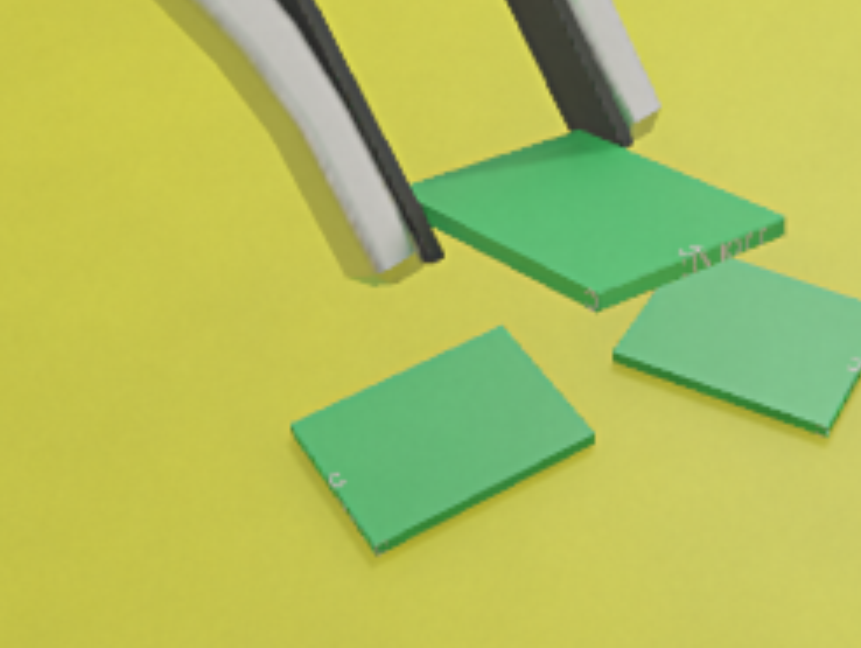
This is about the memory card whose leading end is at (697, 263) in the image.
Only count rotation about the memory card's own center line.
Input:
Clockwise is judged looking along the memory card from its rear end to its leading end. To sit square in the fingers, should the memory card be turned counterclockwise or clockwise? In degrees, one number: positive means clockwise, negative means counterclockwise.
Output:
+12
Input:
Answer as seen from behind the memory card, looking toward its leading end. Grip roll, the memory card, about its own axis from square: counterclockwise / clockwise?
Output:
counterclockwise
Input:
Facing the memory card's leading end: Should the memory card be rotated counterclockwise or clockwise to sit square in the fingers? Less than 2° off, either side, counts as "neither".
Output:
counterclockwise
